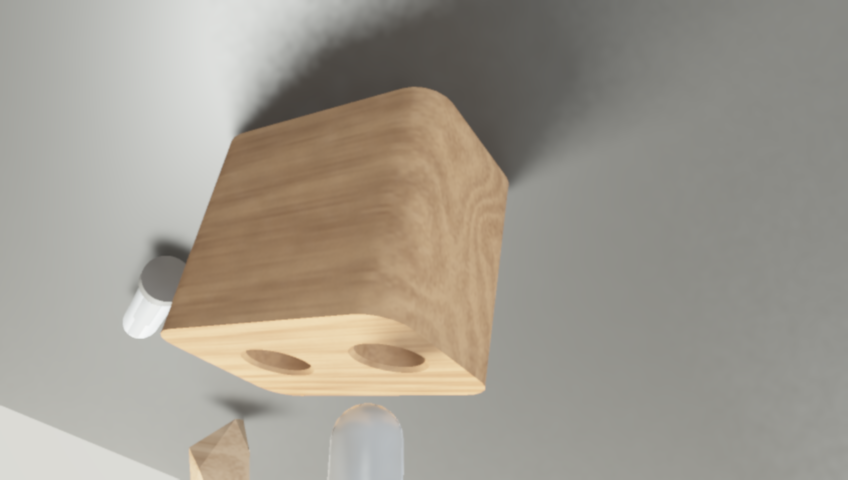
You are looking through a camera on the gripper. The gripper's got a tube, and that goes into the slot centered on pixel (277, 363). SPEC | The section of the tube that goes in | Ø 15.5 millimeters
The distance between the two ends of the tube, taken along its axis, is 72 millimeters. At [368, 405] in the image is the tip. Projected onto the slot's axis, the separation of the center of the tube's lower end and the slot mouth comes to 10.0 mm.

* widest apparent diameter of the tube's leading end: 14 px
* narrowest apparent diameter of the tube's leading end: 4 px
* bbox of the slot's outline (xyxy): [245, 351, 310, 374]
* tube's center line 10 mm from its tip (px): [366, 452]
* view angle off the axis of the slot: 74 degrees
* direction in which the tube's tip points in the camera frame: [0.00, -0.87, 0.49]
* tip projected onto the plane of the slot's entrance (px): [377, 361]
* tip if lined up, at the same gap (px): [266, 403]
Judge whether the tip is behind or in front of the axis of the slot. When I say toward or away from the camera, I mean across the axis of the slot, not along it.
in front
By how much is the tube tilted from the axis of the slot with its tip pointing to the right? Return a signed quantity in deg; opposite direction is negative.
-9
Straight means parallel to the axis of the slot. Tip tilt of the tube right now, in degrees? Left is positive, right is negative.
+9°
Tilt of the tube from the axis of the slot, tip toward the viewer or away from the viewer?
away
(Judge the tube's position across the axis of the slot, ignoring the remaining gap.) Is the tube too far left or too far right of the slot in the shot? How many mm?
Right, 22.4 mm
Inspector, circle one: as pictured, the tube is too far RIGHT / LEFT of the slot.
Right
